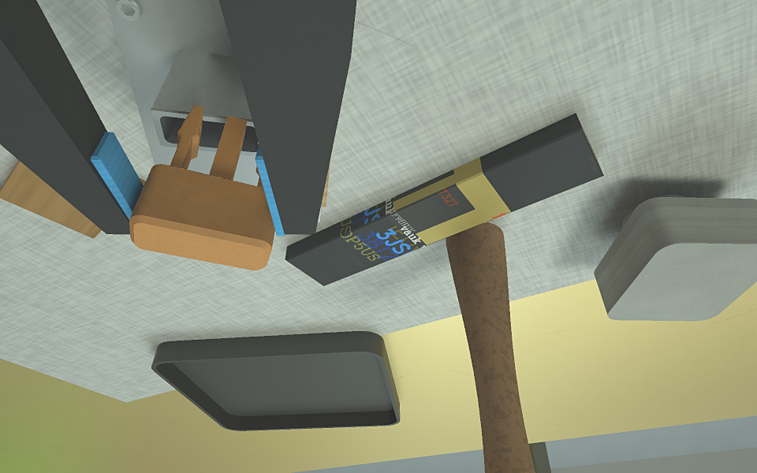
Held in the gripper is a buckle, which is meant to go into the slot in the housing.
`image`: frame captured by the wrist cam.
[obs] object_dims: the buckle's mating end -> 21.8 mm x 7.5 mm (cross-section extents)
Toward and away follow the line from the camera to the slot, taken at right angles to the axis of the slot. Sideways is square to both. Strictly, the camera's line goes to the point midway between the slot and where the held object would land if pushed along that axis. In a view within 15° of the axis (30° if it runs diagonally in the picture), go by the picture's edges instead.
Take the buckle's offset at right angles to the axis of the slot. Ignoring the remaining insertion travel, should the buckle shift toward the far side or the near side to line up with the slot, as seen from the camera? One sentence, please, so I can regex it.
It should shift toward the far side.
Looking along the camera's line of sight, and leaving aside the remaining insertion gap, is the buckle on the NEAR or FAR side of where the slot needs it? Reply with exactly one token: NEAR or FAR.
NEAR
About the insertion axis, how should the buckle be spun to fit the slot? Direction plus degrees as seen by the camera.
CCW 11.5°
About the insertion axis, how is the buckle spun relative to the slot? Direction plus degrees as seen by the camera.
CW 11.5°
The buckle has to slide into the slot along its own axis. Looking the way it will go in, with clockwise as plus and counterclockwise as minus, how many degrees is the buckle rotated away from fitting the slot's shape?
+11.5°
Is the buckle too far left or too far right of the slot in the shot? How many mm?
Right, 5.0 mm
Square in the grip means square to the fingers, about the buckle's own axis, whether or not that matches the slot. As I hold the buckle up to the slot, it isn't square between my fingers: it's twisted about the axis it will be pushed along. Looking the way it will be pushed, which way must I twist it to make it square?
Counterclockwise
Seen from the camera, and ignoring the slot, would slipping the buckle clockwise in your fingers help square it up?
No
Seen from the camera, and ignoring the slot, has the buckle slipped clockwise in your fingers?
Yes
